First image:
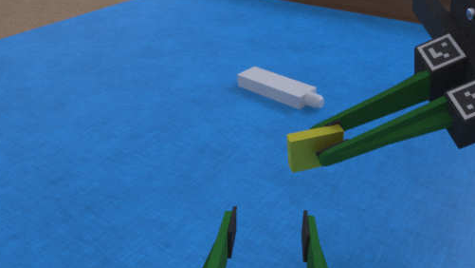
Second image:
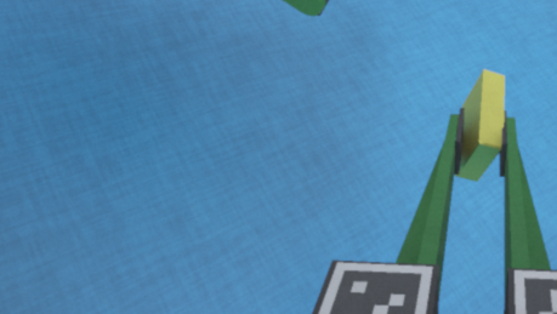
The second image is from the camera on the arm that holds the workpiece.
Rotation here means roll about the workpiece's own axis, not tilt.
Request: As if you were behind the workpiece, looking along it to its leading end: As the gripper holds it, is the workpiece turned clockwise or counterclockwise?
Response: Clockwise
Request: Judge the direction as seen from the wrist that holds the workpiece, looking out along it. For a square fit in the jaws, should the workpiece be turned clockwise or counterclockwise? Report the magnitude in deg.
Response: 20° counterclockwise
